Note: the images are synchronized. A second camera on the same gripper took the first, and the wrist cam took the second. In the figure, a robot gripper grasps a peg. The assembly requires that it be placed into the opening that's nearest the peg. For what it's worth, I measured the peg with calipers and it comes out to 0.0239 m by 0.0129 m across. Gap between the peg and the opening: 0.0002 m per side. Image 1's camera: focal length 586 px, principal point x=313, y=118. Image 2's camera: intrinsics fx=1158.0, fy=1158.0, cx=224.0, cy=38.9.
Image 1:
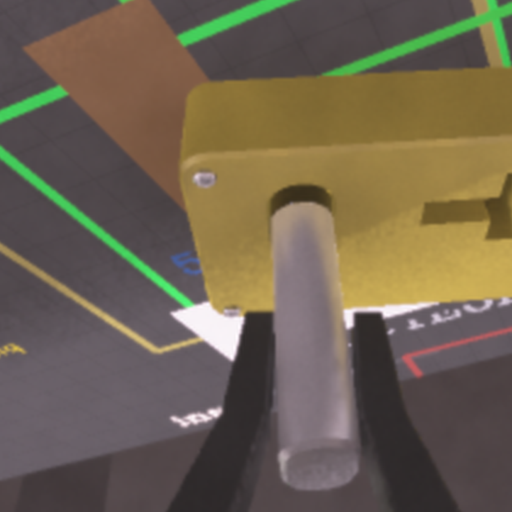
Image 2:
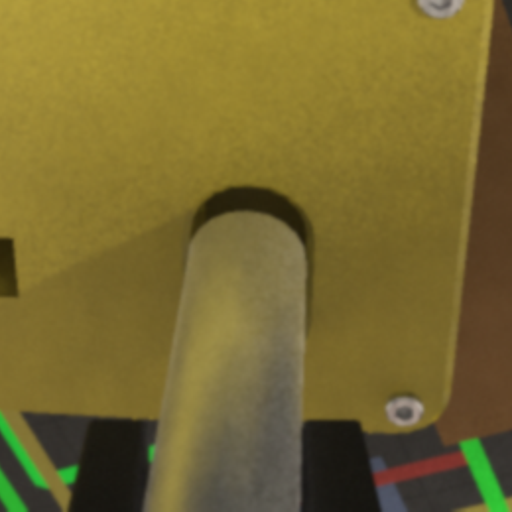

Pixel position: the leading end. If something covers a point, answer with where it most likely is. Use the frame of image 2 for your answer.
x=247, y=295

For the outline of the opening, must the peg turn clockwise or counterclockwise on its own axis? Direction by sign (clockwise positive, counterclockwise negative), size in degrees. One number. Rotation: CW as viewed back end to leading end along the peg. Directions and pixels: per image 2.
0

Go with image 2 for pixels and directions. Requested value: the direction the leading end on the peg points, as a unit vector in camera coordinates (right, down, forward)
[0.08, -0.43, 0.90]

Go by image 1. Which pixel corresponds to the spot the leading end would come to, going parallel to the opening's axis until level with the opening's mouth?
x=301, y=222

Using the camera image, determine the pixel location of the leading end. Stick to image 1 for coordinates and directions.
x=302, y=233

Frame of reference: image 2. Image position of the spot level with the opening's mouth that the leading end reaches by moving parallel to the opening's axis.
x=248, y=279

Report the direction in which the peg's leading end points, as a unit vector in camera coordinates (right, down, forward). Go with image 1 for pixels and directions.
[-0.08, -0.69, 0.72]

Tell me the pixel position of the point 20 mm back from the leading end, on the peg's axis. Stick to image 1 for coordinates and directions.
x=308, y=319

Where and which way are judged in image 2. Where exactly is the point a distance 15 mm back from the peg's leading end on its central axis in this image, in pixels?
x=237, y=389

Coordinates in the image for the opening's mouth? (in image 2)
x=247, y=279

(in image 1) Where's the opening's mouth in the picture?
x=301, y=221

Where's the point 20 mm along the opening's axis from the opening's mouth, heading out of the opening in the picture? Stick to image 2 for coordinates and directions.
x=235, y=405

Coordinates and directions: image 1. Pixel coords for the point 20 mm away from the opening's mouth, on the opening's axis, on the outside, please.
x=308, y=305
